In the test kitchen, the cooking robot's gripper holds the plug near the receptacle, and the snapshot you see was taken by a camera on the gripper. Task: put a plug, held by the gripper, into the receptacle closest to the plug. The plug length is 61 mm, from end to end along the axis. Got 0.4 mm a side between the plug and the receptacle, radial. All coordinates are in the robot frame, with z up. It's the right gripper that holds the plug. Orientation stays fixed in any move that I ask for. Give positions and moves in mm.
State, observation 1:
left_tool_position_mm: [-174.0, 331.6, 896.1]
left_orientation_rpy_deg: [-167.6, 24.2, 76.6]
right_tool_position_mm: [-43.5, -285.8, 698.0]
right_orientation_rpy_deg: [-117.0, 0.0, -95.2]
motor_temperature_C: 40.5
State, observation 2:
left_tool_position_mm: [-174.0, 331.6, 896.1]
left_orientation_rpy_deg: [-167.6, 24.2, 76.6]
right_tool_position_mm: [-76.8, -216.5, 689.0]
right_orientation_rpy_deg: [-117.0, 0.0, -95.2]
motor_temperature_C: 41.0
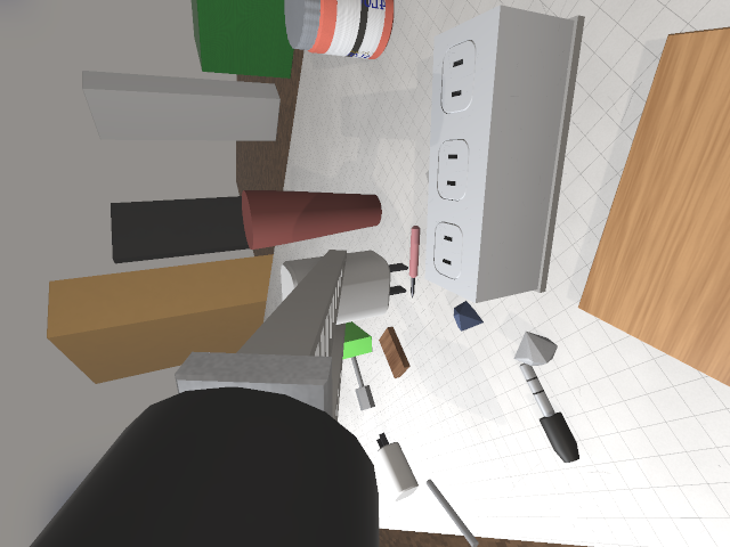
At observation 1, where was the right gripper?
[-43.5, -285.8, 698.0]
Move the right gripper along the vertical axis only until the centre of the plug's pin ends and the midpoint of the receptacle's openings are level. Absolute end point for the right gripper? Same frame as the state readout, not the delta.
[-76.8, -216.5, 664.2]
